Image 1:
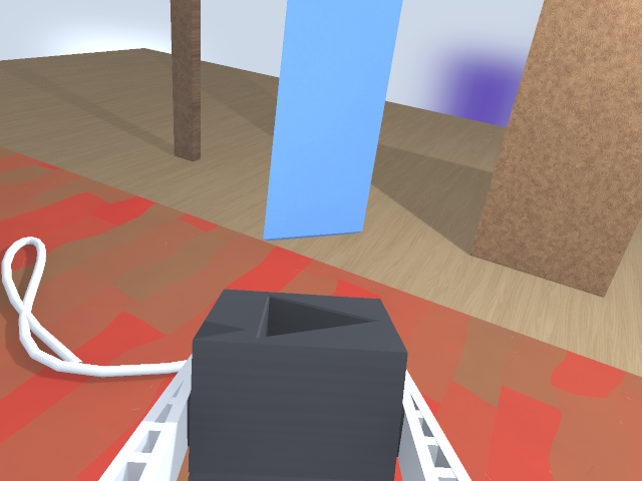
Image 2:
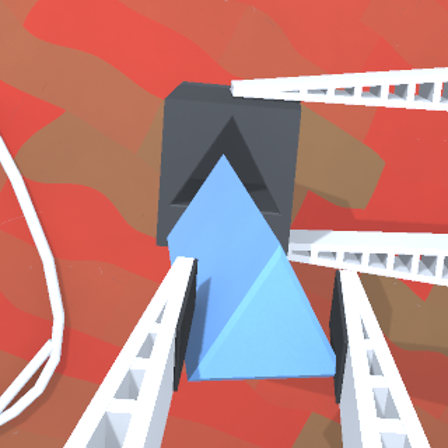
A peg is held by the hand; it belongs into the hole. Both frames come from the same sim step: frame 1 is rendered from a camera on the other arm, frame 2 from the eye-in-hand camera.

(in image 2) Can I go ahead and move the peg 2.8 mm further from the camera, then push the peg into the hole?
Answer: Not yet. That move goes the wrong way. Swing the peg's back end 10.7 degrees to the left and 5.6 degrees further from the camera, pivoting on its tip. Shift the peg 2.8 mm nearer to the camera. Then push it straight in.
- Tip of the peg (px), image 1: [299, 227]
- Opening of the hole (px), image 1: [302, 315]
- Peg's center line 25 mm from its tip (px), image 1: [309, 149]
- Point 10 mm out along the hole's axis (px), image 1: [304, 286]
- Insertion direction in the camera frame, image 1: [-0.07, 0.98, 0.17]
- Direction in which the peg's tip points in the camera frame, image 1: [-0.13, 0.92, 0.36]
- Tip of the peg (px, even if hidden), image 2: [218, 209]
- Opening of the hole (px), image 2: [227, 179]
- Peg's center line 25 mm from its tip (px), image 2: [228, 230]
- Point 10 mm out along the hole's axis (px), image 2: [225, 186]
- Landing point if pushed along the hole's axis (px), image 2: [225, 185]
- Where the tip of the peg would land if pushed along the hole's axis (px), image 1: [293, 315]
